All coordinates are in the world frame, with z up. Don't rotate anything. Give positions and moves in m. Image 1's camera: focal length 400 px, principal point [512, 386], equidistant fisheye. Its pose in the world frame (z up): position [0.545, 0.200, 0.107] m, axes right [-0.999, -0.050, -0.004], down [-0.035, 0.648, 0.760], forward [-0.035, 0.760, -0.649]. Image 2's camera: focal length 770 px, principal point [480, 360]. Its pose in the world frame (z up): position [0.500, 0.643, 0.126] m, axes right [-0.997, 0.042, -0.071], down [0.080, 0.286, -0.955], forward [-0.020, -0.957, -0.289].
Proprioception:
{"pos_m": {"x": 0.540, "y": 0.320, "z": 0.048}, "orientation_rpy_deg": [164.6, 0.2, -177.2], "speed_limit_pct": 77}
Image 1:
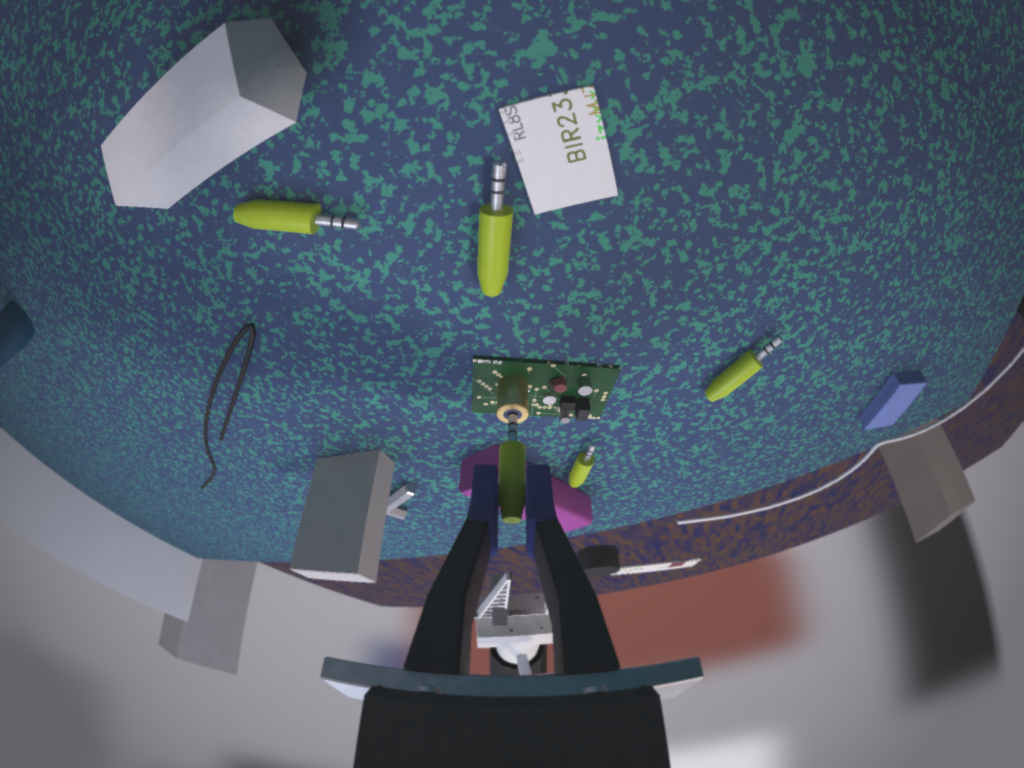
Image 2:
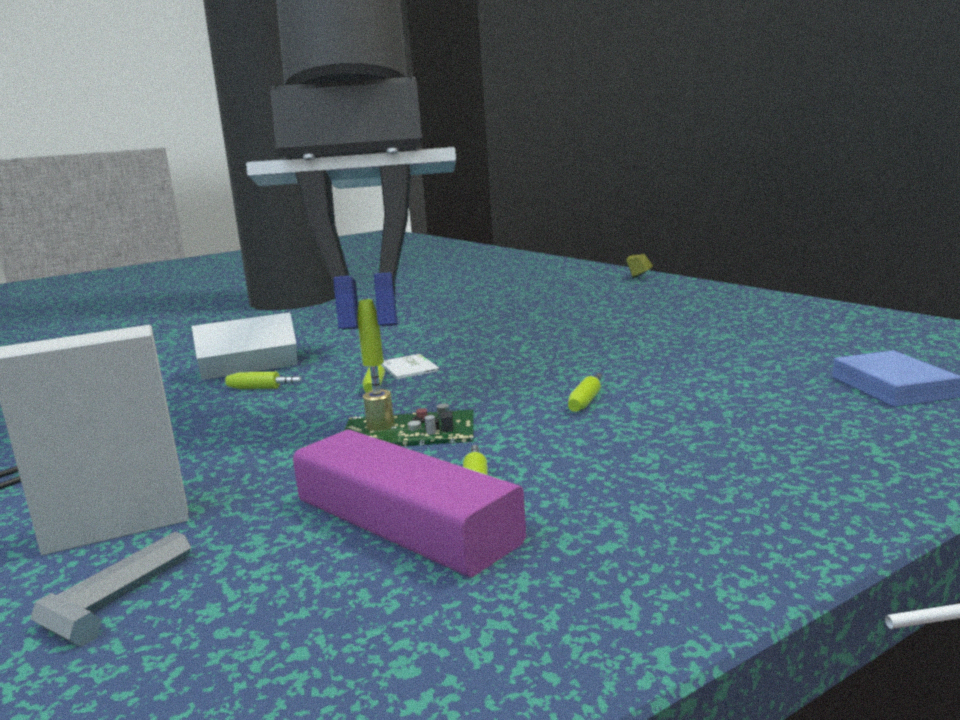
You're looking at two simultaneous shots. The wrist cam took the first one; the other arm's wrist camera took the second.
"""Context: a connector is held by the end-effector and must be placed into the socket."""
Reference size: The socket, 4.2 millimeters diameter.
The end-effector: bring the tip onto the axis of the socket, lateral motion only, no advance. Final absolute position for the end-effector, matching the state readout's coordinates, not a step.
{"x": 0.540, "y": 0.320, "z": 0.048}
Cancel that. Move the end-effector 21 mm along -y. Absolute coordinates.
{"x": 0.540, "y": 0.299, "z": 0.048}
